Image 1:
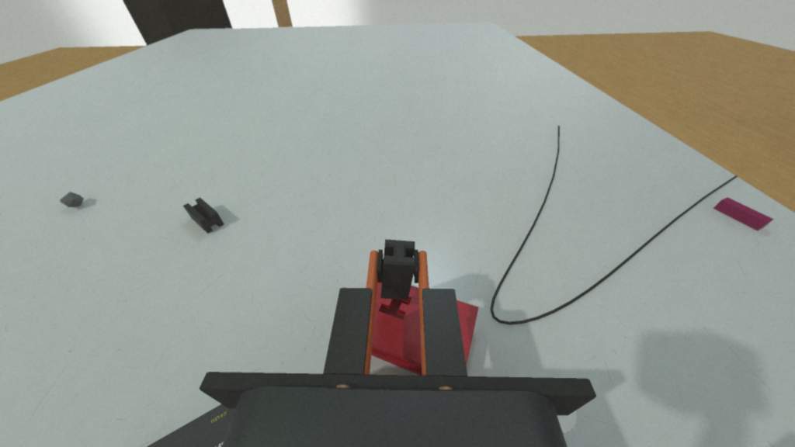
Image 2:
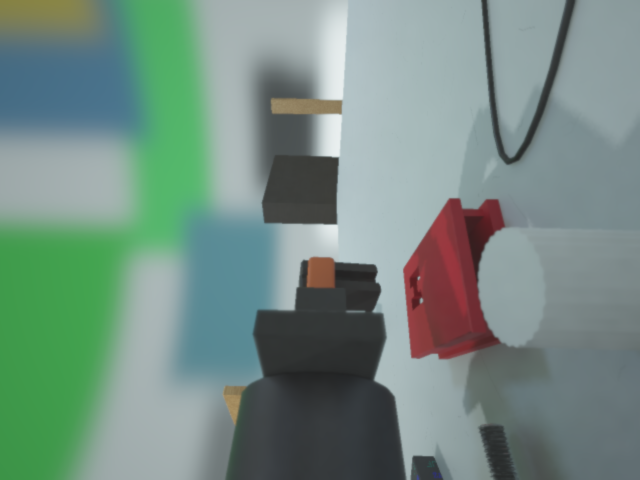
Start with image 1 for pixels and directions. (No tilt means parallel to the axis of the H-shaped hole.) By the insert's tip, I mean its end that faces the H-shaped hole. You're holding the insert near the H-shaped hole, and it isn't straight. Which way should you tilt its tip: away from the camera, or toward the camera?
toward

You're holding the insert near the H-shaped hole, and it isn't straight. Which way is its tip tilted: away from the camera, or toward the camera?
away

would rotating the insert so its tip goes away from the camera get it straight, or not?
no

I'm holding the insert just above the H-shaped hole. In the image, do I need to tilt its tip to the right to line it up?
Yes

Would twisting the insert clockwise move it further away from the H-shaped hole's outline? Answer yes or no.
No
